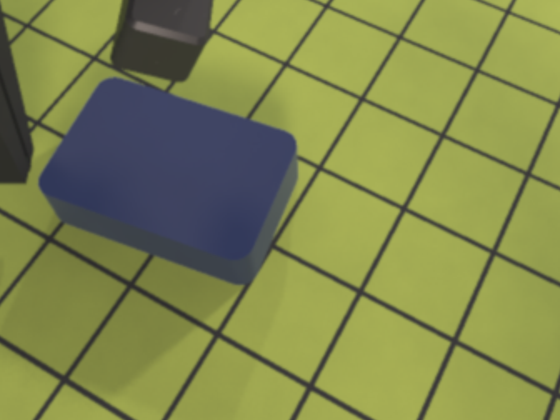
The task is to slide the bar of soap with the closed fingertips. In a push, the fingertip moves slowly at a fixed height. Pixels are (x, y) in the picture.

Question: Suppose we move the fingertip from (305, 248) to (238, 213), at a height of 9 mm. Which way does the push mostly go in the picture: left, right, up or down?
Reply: left

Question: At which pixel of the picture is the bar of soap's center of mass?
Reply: (174, 177)

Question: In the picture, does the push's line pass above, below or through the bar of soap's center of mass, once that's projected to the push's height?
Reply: Through it

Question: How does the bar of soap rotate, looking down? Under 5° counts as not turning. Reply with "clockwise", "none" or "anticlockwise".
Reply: none
